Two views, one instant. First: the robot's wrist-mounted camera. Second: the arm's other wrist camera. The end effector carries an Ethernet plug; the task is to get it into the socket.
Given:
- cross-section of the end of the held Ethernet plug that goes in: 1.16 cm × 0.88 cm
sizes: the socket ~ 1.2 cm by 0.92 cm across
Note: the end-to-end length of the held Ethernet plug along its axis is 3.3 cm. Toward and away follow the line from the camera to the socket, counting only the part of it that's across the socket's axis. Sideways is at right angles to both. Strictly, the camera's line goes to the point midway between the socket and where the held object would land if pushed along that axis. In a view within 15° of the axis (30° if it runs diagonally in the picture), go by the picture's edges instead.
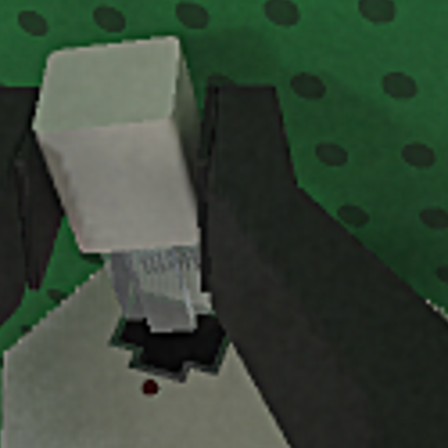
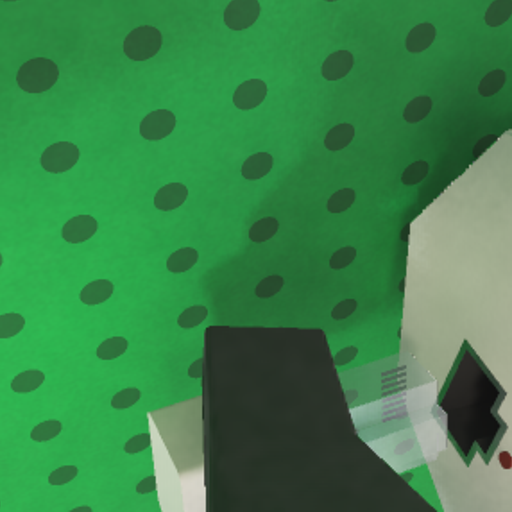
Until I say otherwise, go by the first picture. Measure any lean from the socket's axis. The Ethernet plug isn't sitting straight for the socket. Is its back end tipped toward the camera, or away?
Away
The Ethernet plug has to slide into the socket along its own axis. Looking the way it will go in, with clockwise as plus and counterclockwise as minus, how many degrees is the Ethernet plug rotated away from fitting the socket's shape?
-17°
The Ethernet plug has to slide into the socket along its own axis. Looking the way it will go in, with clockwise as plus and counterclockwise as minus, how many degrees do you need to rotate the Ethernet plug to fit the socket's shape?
+17°
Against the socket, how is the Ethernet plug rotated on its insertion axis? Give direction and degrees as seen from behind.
Anticlockwise 17°
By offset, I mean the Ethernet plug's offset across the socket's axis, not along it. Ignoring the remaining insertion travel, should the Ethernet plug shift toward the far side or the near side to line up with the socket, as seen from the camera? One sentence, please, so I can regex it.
It should shift toward the near side.
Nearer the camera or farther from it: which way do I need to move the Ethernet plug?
Nearer the camera.
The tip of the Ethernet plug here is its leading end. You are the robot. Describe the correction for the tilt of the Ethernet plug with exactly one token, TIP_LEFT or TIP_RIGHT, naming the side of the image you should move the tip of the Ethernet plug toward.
TIP_LEFT
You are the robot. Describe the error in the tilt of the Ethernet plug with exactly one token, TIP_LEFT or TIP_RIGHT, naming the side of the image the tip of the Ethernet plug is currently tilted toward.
TIP_RIGHT
